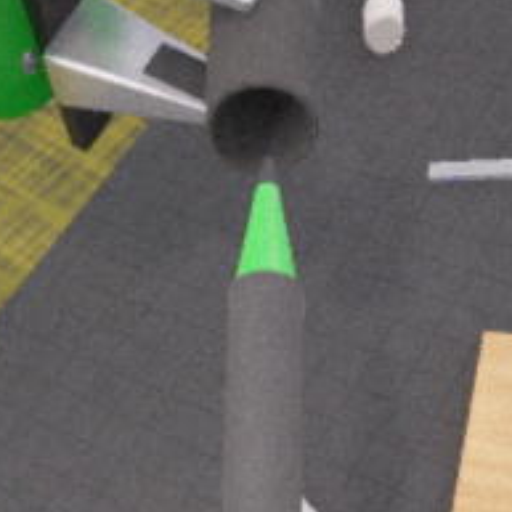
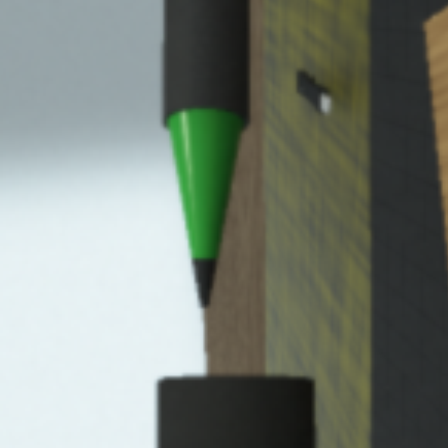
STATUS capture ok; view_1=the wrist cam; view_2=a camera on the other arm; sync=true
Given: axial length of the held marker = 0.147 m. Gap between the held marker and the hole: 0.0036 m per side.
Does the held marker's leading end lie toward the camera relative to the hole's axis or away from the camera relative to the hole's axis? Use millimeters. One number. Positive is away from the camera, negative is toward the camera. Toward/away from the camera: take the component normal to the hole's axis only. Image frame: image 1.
-4.9

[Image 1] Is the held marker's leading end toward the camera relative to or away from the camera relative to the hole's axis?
toward

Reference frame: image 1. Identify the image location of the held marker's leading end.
(268, 158)

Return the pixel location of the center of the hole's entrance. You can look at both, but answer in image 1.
(261, 132)

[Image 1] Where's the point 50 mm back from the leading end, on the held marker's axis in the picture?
(264, 396)

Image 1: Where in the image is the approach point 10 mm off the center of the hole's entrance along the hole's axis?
(261, 173)

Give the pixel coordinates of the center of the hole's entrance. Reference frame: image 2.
(236, 378)

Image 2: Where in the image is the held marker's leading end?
(204, 307)

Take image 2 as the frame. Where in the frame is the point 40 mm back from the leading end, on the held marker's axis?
(206, 58)

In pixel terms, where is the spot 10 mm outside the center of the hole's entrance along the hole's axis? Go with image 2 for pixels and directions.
(236, 311)

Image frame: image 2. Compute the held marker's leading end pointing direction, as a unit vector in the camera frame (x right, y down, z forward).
[0.00, 0.99, -0.15]

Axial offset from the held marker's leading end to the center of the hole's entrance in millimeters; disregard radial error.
10.9 mm

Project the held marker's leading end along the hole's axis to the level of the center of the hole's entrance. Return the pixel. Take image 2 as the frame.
(203, 379)

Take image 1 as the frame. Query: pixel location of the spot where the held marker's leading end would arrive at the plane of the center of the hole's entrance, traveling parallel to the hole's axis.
(268, 112)
